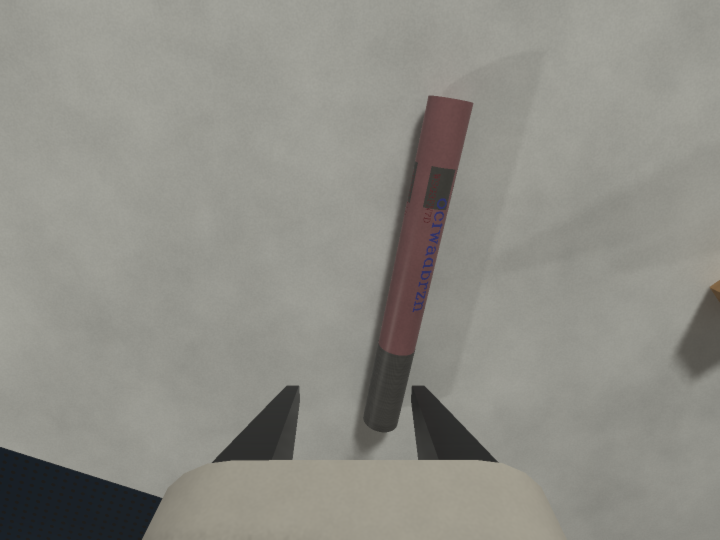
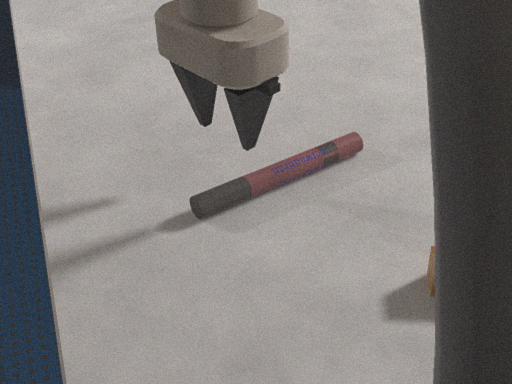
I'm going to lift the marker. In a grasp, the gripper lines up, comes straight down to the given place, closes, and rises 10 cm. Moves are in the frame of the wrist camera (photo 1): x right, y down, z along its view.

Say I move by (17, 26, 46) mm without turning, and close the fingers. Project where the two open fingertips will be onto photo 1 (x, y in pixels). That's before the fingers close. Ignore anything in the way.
(349, 421) and (435, 421)

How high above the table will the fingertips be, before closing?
8 mm

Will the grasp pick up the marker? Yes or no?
Yes
